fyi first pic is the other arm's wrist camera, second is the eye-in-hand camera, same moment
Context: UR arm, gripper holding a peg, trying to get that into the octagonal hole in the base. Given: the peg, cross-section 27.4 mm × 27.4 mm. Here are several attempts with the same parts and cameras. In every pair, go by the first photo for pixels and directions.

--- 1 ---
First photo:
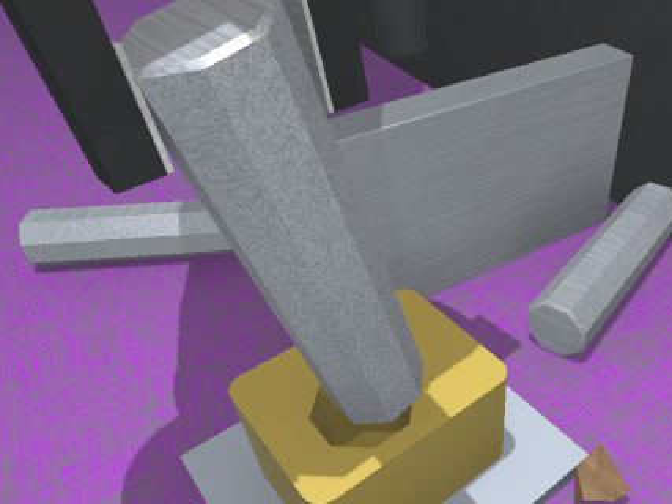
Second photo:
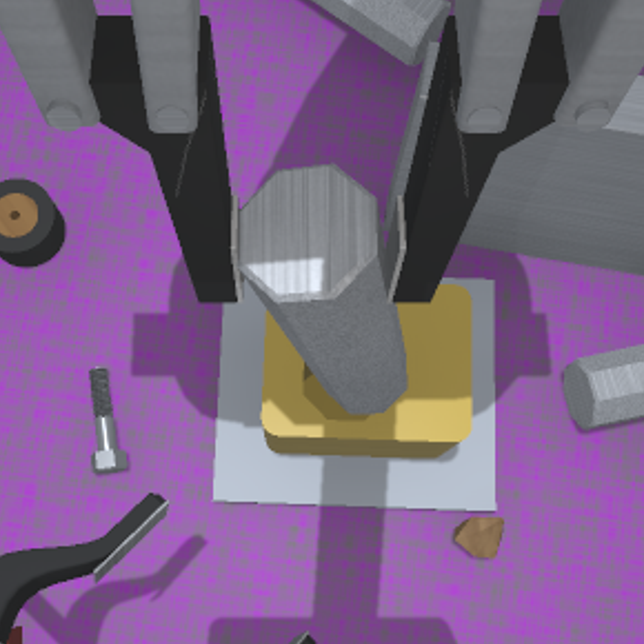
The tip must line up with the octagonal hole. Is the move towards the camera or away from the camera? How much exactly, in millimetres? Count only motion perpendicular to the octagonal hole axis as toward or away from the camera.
2.9 mm towards
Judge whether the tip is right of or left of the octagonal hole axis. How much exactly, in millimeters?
5.9 mm right
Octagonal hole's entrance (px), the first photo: [362, 404]
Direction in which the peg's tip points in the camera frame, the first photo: [0.18, 0.64, 0.75]
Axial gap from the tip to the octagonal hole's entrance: 4.4 mm

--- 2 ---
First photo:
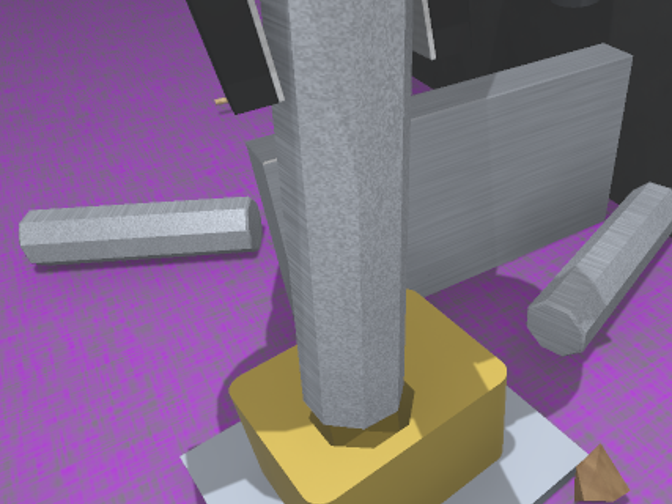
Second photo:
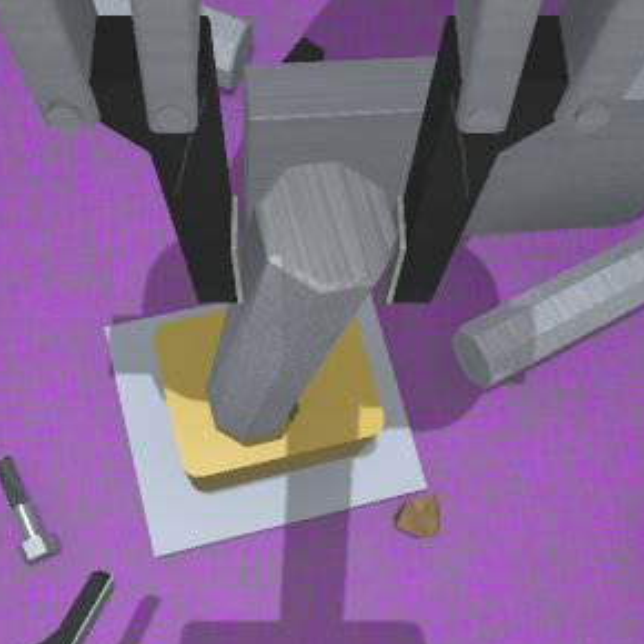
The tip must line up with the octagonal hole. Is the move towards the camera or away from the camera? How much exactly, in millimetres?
1.2 mm away
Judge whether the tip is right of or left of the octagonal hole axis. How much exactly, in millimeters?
1.7 mm left
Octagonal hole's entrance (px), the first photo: [362, 404]
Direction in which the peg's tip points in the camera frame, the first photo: [-0.07, 0.82, 0.57]
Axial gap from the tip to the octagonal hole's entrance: 6.8 mm

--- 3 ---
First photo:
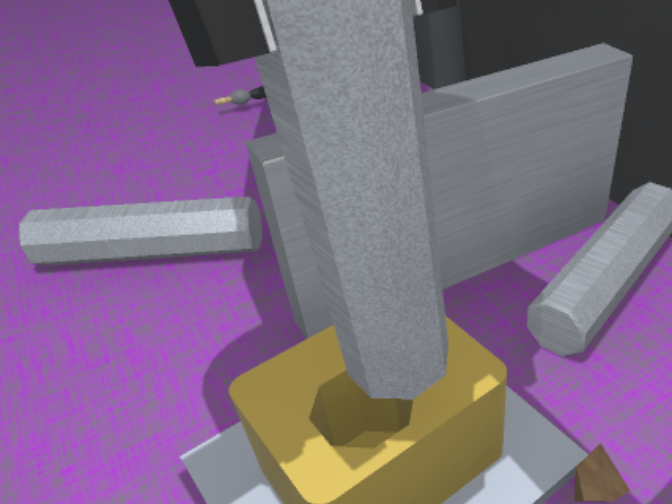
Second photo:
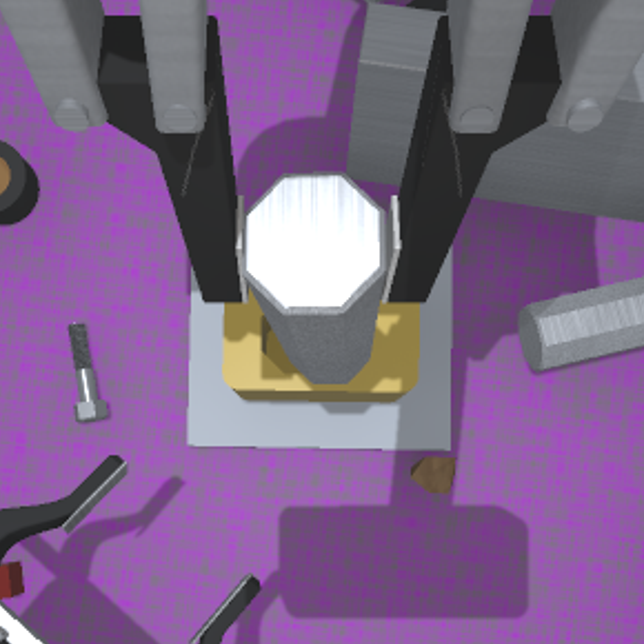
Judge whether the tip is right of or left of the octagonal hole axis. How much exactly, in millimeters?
12.6 mm right
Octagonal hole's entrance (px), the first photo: [362, 404]
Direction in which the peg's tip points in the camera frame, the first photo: [0.07, 0.73, 0.68]
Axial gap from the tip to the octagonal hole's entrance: 18.0 mm

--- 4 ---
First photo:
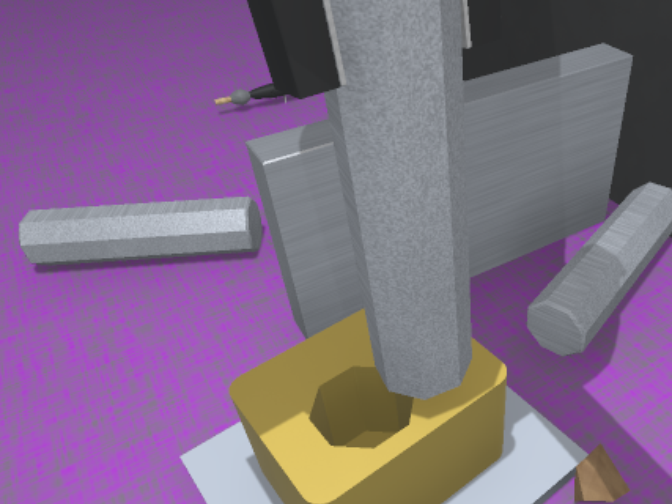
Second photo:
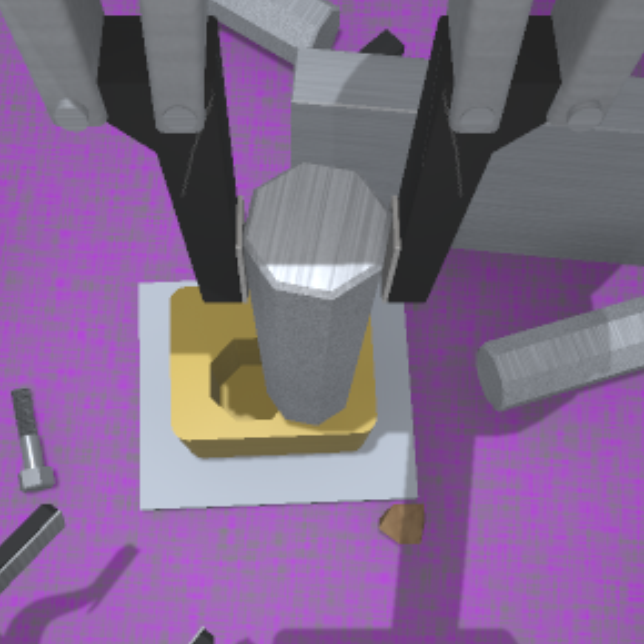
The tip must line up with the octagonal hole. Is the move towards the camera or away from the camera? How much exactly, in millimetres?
5.3 mm towards
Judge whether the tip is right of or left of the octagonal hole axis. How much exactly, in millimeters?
20.0 mm right
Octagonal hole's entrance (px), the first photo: [362, 404]
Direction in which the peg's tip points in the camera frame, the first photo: [0.04, 0.76, 0.65]
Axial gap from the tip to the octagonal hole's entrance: 8.0 mm
